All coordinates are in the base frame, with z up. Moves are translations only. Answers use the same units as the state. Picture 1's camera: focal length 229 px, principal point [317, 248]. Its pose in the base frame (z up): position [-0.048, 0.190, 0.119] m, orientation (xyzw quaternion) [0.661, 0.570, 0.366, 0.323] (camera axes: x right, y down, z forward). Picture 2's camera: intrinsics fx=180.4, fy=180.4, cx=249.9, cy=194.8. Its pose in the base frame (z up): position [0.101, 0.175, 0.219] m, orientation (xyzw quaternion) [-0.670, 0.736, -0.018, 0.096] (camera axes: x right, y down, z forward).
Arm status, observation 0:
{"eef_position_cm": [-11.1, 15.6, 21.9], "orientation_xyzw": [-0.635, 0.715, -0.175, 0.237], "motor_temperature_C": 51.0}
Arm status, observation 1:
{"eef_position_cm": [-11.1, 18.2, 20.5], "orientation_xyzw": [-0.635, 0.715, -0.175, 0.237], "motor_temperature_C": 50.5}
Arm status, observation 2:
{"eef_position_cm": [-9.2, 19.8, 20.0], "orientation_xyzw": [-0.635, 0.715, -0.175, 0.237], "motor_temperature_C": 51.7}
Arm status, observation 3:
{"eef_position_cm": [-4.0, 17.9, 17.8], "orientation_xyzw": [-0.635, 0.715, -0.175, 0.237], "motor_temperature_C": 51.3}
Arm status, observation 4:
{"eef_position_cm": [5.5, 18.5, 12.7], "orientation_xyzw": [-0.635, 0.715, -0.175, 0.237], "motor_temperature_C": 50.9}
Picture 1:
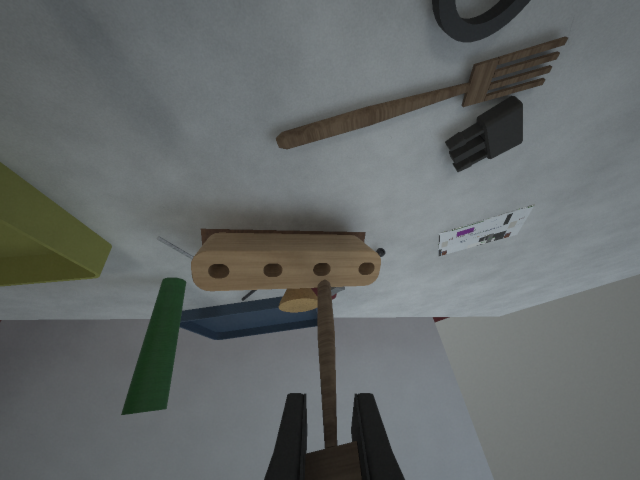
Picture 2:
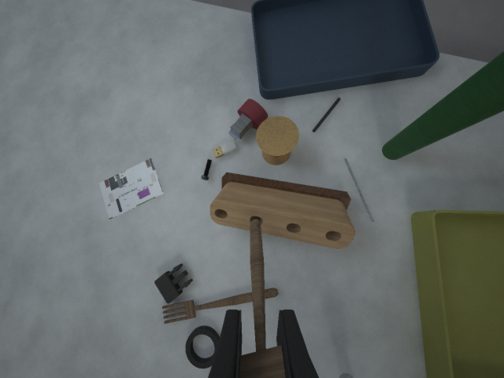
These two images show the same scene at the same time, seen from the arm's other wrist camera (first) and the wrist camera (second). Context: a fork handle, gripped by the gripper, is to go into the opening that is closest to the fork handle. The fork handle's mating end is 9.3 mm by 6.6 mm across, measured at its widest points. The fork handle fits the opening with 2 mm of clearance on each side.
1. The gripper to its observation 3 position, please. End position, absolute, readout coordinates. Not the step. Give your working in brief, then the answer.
Now at [5.5, 18.5, 12.7]
Move by [-9.5, -0.6, 5.1]
x: 5.5 - 9.5 = -4.0
y: 18.5 - 0.6 = 17.9
z: 12.7 + 5.1 = 17.8
=> [-4.0, 17.9, 17.8]
